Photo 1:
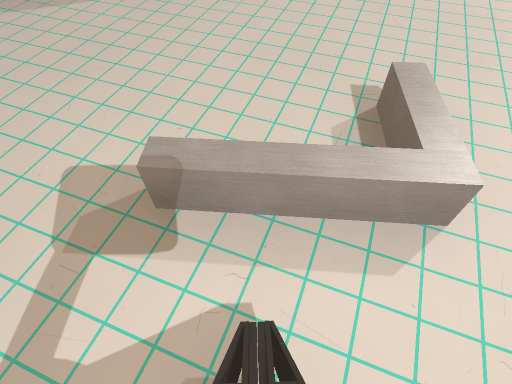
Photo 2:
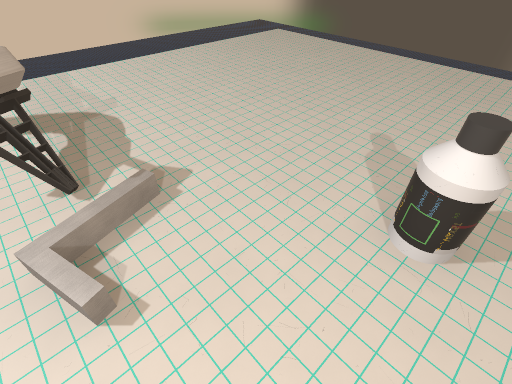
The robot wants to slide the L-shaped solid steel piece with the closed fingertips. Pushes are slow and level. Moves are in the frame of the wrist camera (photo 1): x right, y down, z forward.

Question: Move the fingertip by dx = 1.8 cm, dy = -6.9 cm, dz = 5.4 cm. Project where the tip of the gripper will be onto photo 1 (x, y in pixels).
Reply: (291, 149)

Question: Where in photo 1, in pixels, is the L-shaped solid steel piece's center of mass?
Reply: (342, 160)

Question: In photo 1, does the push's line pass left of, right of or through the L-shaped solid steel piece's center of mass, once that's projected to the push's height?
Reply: Left of it

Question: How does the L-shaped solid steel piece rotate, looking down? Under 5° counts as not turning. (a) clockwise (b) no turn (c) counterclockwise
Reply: a

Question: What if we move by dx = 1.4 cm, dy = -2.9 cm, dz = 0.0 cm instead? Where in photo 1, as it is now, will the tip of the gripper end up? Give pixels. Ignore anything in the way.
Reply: (300, 250)

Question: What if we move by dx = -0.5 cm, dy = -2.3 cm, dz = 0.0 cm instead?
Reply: (242, 269)

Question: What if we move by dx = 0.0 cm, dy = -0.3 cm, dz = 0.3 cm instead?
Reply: (257, 324)
